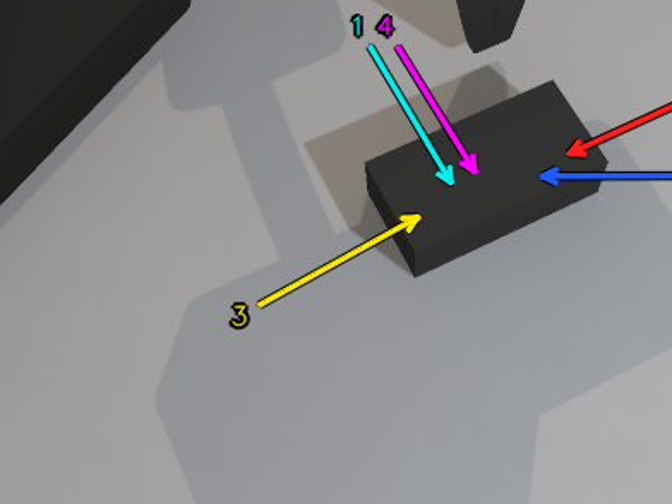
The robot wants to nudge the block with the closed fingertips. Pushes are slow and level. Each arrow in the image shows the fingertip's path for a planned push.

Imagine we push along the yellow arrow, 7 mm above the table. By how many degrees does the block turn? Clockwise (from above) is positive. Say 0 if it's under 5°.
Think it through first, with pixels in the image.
The push goes from [259, 304] to [417, 217].
In the image, it goes mostly right.
The center of mass is at [484, 177].
The push's line passes through the center of mass.
Pushing right, through the center of mass, slides it with almost no turn.
Answer: 0
